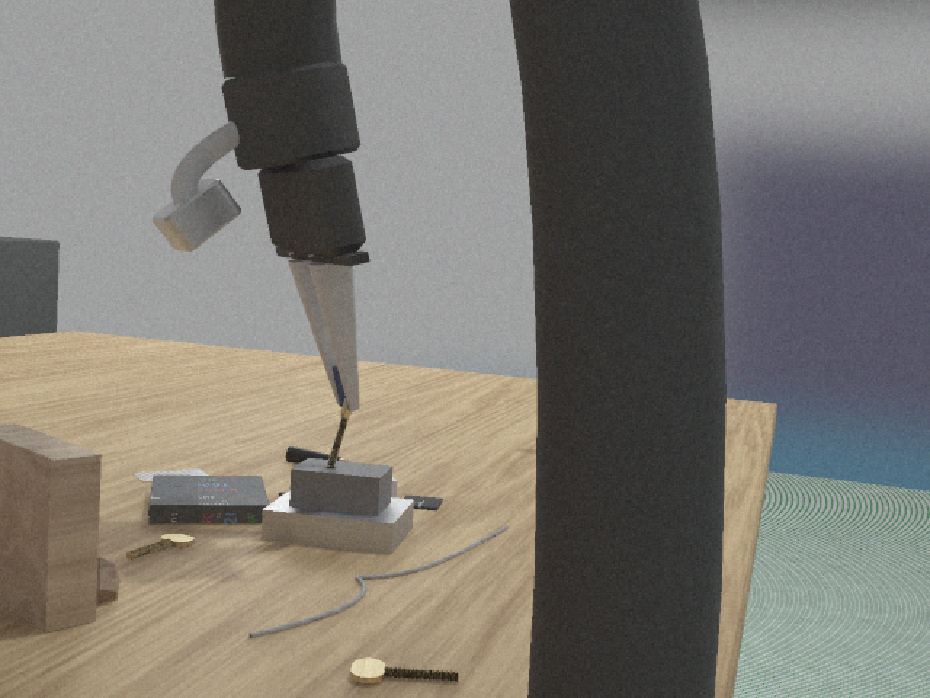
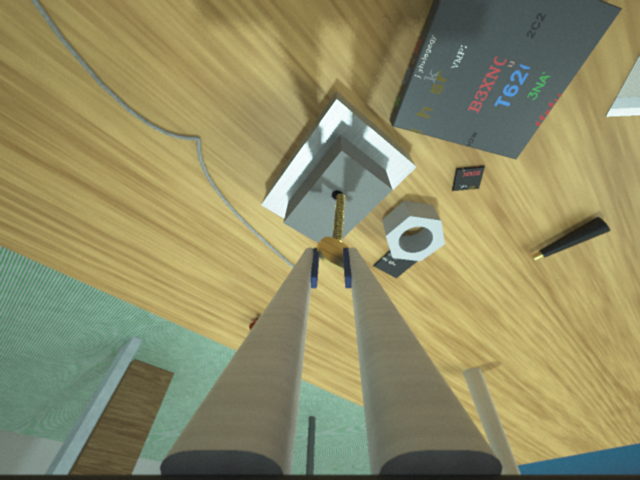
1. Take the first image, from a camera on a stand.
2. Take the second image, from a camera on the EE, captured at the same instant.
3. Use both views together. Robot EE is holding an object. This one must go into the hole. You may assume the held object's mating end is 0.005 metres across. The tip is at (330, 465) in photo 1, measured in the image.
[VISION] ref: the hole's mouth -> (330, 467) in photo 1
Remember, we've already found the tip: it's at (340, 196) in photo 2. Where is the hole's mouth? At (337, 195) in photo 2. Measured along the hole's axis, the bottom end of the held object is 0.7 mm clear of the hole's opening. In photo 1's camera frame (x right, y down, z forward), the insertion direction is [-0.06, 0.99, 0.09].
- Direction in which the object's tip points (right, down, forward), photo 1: [-0.29, 0.95, 0.06]
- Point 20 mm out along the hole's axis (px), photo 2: (337, 215)
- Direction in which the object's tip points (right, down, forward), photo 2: [0.08, -0.80, 0.60]
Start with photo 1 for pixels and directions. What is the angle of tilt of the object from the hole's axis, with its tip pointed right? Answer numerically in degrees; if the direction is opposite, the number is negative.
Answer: -13.5
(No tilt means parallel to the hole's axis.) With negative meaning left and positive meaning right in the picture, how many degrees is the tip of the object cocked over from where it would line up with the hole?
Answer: -13.5°
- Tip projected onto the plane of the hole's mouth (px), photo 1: (330, 467)
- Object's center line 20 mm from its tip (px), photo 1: (339, 435)
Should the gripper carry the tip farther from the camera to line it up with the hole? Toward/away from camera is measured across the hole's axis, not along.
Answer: No
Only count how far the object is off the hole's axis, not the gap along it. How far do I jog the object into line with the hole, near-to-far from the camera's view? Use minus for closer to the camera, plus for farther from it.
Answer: -2 mm
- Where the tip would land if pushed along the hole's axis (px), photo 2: (340, 196)
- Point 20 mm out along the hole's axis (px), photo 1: (332, 435)
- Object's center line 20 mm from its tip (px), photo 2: (338, 224)
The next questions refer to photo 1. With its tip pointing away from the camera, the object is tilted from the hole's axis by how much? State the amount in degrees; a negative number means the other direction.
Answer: -0.4
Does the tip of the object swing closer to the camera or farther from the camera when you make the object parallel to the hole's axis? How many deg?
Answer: 0.4° farther
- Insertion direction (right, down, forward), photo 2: [0.00, -0.65, 0.76]
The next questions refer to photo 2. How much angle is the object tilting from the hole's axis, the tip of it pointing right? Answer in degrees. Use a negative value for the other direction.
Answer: 5.3
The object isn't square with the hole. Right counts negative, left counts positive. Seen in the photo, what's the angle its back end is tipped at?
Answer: 5.3°
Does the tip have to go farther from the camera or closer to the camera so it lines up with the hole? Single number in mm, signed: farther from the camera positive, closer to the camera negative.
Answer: -1
